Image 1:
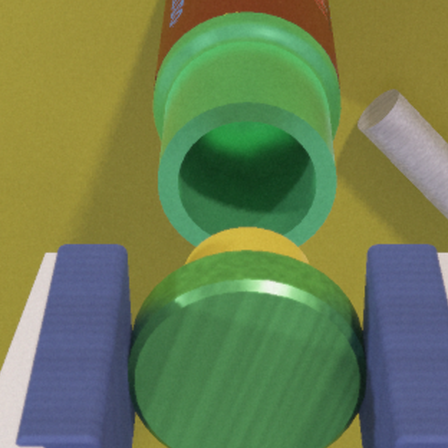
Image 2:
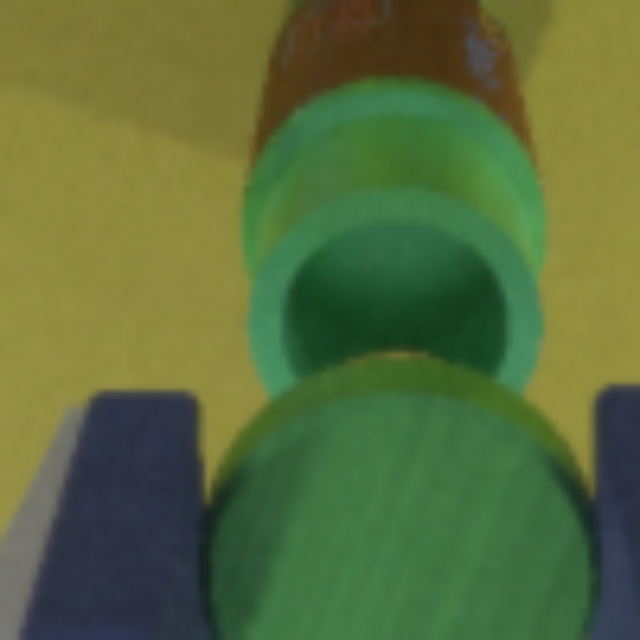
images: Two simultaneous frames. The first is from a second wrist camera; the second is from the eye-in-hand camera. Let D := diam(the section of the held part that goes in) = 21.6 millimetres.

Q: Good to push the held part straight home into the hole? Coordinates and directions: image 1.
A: Yes. It's lined up and straight, so guide it straight in.
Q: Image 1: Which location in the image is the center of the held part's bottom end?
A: (247, 285)
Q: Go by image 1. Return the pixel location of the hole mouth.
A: (247, 184)
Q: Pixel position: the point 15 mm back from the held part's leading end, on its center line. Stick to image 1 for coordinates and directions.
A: (247, 347)
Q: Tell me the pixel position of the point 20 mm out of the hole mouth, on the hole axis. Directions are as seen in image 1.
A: (247, 250)
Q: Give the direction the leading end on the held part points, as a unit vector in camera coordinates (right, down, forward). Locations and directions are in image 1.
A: [0.00, -0.58, 0.81]
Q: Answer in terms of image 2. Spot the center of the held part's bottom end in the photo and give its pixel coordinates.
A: (397, 455)
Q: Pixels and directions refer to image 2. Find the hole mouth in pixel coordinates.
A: (395, 327)
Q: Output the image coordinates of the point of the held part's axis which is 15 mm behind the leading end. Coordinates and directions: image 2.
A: (399, 535)
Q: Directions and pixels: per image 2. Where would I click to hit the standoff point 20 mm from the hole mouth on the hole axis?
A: (396, 410)
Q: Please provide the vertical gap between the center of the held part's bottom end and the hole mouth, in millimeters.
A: 29.3 mm
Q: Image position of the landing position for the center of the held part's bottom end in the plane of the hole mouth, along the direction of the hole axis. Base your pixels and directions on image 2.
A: (395, 328)
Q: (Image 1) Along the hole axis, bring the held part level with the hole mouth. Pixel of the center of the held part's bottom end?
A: (247, 184)
